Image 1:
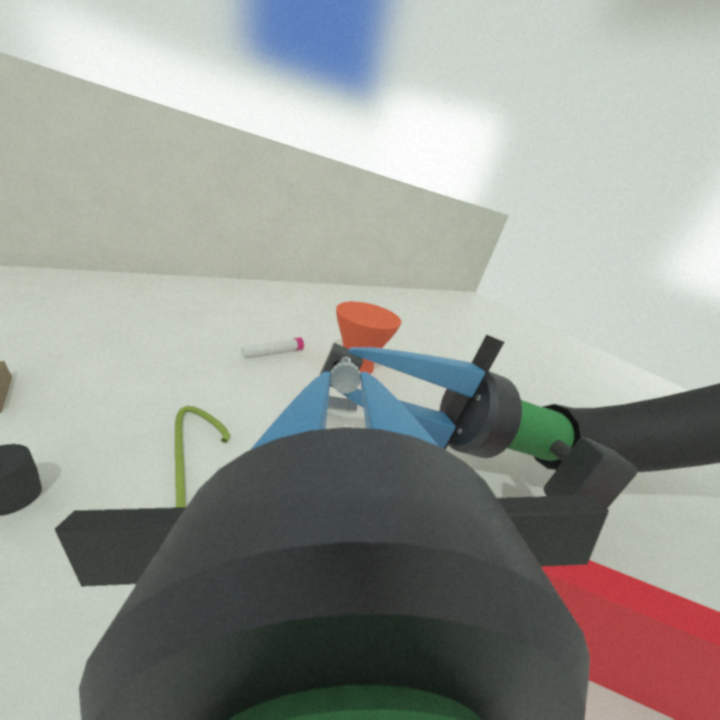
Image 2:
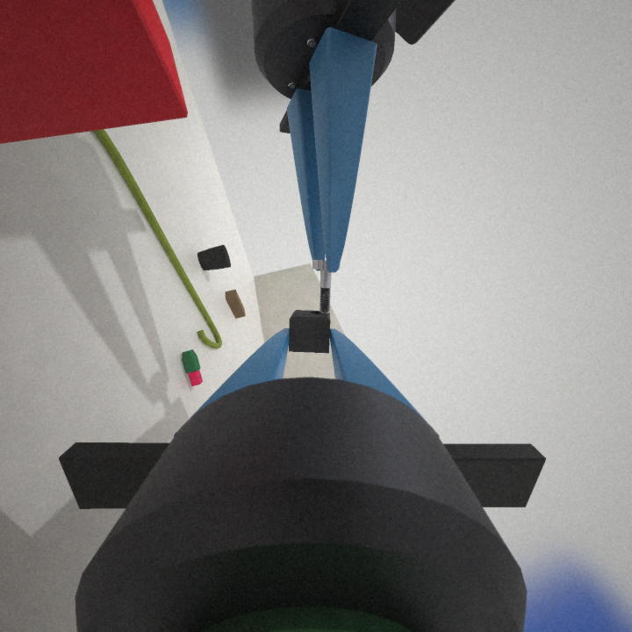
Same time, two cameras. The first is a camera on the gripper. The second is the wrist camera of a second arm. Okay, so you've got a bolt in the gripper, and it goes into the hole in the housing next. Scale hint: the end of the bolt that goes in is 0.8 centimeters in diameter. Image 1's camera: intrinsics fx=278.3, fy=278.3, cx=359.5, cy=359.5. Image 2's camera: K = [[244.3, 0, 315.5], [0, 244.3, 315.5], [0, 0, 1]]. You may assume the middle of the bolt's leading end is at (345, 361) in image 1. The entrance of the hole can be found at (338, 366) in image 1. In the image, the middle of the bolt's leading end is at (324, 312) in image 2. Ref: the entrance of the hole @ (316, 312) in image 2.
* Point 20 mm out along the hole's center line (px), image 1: (337, 375)
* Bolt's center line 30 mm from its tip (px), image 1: (345, 375)
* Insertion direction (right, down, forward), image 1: [-0.05, -0.29, 0.96]
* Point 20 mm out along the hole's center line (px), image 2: (317, 285)
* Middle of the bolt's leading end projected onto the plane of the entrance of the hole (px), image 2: (324, 314)
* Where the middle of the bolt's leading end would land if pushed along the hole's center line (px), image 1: (345, 361)

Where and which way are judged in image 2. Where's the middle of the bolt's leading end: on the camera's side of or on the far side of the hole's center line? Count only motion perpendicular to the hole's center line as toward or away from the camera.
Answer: Camera's side

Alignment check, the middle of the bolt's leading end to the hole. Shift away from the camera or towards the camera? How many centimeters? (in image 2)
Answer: Away, 0.4 cm

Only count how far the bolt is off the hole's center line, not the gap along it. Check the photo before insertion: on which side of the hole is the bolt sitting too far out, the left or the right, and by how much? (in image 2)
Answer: The right, 6 mm
